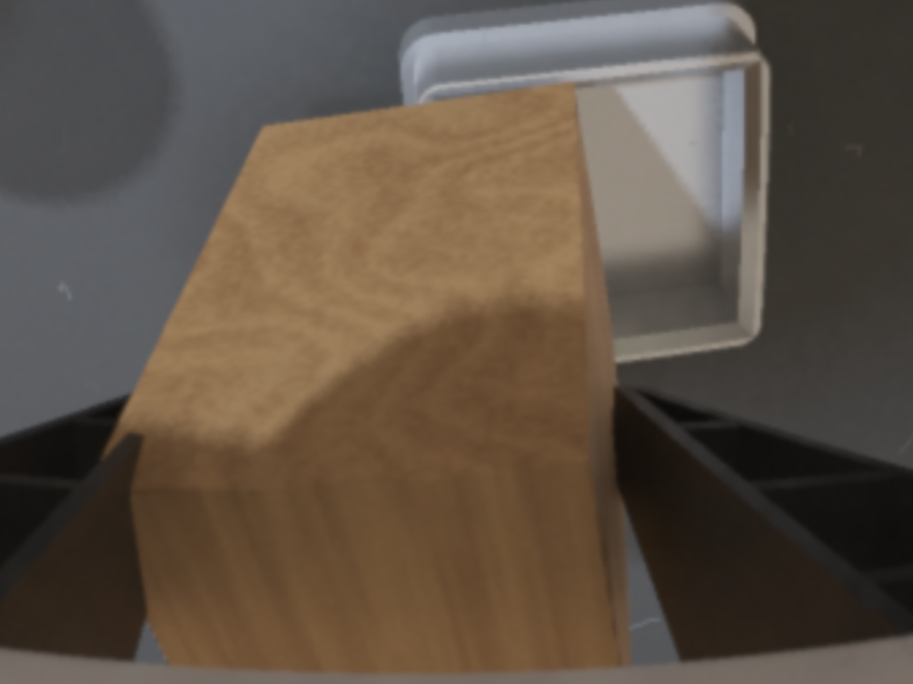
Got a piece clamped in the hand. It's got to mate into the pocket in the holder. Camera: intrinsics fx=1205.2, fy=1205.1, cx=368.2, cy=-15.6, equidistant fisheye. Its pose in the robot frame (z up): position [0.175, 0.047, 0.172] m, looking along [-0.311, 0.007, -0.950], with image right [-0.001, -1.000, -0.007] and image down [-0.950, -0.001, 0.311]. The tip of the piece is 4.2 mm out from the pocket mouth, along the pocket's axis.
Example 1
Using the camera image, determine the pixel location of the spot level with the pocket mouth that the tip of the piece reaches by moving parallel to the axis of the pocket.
(443, 224)

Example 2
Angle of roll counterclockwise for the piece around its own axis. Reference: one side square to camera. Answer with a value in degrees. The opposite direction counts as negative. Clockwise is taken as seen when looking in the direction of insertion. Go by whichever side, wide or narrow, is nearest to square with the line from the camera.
18.0

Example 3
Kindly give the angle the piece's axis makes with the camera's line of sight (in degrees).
31.3°

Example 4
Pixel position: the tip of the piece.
(445, 239)

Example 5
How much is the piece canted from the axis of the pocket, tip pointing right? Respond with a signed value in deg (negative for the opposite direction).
7.2

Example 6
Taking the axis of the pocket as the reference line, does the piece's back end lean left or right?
Left

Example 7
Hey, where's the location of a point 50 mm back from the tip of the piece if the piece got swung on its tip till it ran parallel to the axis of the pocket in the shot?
(467, 478)

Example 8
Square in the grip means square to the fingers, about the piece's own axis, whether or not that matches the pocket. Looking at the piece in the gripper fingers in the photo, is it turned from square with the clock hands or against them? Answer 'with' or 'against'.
against

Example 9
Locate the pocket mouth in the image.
(602, 227)

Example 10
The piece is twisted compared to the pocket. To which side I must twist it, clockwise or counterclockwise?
Clockwise

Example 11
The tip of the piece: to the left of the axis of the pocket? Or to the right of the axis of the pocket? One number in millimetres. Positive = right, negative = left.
-22

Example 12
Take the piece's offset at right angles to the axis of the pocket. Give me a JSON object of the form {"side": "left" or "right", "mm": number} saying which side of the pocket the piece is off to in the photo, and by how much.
{"side": "left", "mm": 22}

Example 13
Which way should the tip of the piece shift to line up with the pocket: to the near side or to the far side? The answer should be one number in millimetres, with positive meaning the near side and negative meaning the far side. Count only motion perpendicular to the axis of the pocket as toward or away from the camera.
-6

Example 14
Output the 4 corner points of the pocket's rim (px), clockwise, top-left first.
(441, 108), (748, 74), (741, 329), (465, 363)

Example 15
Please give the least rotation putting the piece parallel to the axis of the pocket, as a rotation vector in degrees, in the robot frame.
[7, 1, 0]

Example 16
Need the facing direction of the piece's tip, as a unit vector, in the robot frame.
[0.02, -0.13, -0.99]

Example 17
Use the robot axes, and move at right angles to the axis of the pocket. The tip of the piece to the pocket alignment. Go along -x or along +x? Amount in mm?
-x, 1 mm

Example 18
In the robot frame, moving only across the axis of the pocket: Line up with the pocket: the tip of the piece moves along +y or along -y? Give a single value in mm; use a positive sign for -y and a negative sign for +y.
23

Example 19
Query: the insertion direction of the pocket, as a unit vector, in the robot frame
[0.00, 0.00, -1.00]
